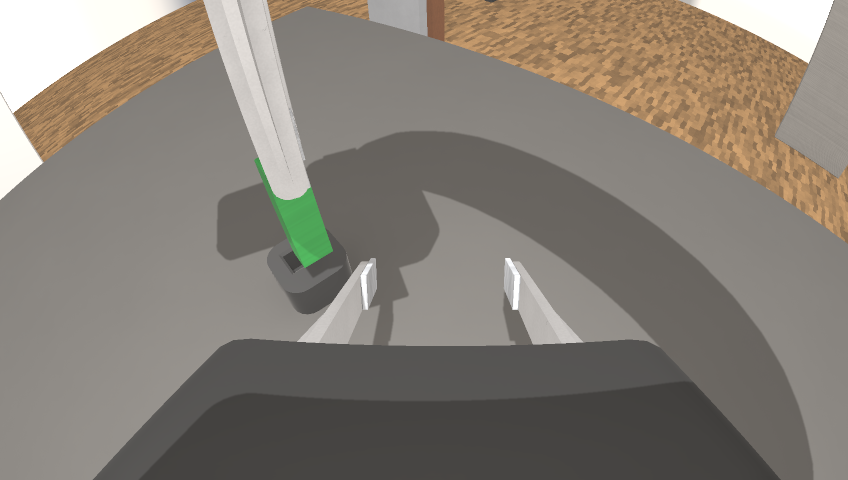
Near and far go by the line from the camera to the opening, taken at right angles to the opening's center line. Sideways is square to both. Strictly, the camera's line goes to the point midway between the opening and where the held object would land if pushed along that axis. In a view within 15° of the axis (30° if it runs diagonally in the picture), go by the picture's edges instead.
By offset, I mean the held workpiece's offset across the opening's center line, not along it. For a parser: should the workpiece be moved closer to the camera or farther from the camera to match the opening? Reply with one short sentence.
It should be moved farther from the camera.
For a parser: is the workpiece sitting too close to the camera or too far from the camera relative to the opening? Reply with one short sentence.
It is too close to the camera.
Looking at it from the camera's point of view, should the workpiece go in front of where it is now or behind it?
behind
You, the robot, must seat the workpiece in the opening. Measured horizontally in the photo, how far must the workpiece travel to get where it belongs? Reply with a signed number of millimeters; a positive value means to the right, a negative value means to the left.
-6 mm
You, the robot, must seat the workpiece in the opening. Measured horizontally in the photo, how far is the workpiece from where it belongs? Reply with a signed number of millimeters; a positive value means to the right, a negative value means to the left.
+6 mm
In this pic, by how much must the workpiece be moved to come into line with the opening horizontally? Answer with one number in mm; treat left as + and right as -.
+6 mm
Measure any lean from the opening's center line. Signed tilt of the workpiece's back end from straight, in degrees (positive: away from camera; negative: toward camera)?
+3°
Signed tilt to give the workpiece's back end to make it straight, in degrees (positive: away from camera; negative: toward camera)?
-3°
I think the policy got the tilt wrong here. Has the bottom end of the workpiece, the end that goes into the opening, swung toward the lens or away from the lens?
toward
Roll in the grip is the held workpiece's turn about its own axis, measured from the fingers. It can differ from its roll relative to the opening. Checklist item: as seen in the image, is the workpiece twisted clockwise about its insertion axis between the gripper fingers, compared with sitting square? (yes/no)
No
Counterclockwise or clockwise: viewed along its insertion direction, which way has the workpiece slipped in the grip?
It has slipped counterclockwise in the grip.
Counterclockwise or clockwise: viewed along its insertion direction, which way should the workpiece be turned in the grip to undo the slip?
It should be turned clockwise in the grip.
